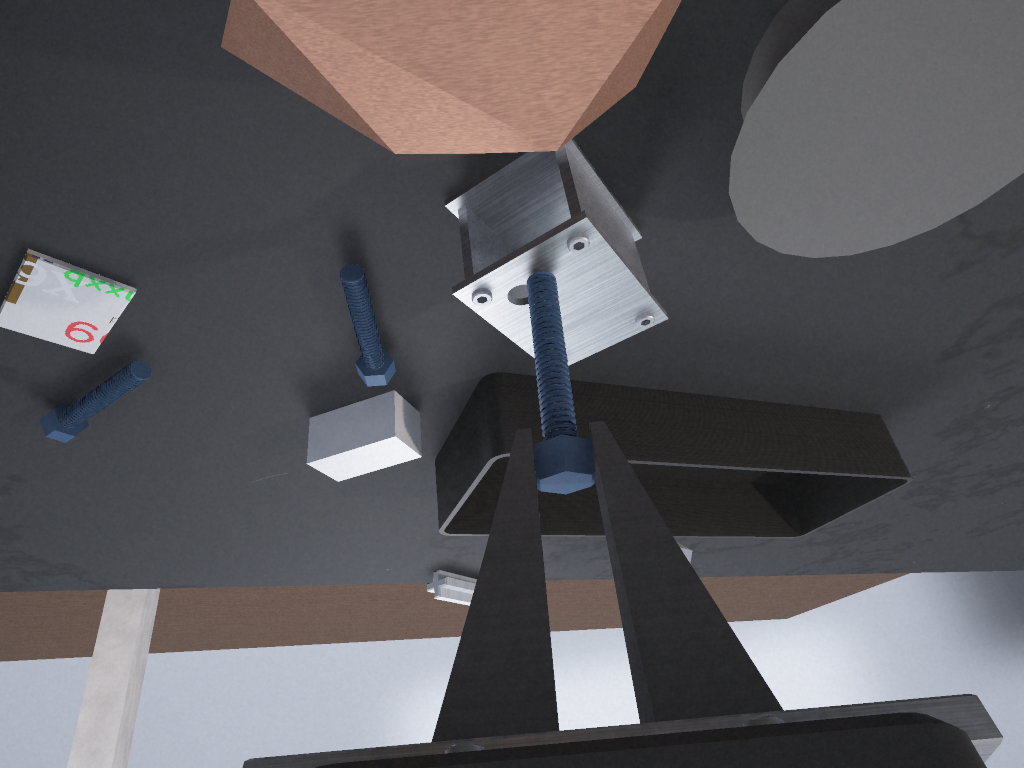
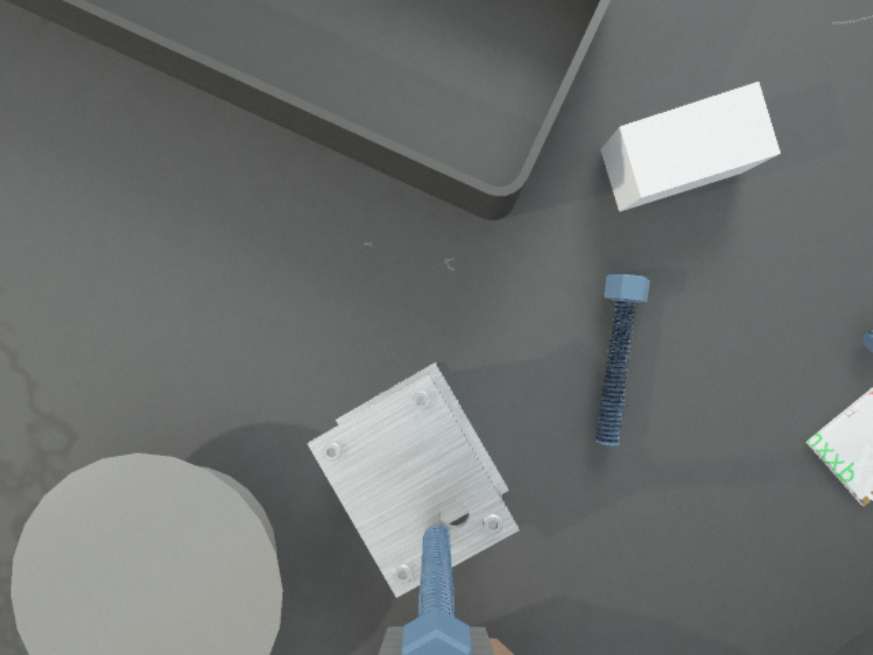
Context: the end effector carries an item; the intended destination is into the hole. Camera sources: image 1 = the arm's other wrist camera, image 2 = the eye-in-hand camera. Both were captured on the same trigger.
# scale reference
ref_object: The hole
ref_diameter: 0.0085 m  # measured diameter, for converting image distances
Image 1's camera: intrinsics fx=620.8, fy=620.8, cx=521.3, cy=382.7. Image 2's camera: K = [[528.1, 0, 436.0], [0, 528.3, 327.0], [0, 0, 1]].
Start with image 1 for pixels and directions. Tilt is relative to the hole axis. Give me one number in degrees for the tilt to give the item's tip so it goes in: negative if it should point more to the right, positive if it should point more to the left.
+2.9°
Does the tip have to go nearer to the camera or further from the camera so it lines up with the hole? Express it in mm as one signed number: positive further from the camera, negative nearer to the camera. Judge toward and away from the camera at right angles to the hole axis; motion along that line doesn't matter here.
6
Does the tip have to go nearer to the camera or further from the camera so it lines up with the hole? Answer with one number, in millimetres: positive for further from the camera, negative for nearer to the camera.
6
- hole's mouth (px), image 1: (522, 295)
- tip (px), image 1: (541, 280)
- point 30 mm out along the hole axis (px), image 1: (538, 388)
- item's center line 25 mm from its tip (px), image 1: (550, 359)
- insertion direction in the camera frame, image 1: [-0.13, -0.83, 0.54]
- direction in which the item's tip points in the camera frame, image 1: [-0.08, -0.84, 0.53]
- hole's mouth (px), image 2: (454, 514)
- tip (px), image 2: (436, 538)
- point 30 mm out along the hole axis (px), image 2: (452, 563)
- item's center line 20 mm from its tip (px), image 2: (436, 571)
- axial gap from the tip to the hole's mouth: 1 mm
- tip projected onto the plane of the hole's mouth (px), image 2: (436, 535)
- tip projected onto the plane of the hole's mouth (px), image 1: (540, 276)
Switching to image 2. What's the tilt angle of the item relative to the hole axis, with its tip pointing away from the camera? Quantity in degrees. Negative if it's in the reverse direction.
0.6
